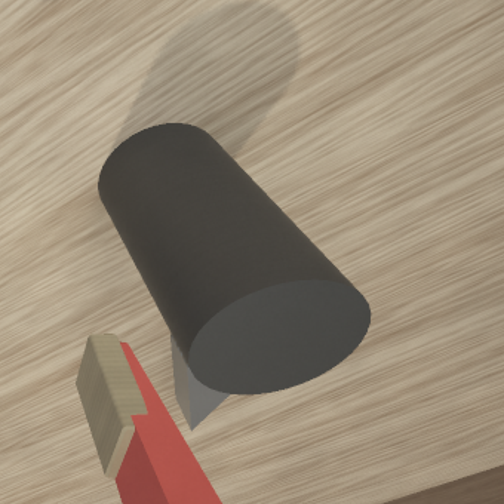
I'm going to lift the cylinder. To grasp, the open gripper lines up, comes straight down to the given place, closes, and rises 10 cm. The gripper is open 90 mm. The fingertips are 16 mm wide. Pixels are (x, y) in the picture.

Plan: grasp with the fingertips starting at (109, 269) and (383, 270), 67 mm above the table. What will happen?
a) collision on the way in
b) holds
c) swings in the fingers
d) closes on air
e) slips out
b
